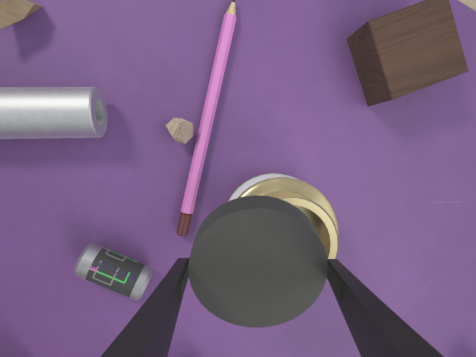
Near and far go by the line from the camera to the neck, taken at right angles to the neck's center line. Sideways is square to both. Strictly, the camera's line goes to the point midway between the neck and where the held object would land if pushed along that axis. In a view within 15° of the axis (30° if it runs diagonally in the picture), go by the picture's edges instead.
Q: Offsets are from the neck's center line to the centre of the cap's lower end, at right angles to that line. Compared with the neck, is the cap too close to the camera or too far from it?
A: Too close
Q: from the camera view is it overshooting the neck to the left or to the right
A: to the left
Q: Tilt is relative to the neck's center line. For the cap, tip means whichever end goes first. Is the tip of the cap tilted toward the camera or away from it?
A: toward
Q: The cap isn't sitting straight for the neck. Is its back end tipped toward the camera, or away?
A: Away
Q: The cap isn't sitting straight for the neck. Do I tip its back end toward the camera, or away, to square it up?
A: Toward
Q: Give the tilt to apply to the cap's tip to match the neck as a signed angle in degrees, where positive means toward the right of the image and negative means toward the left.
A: -10°
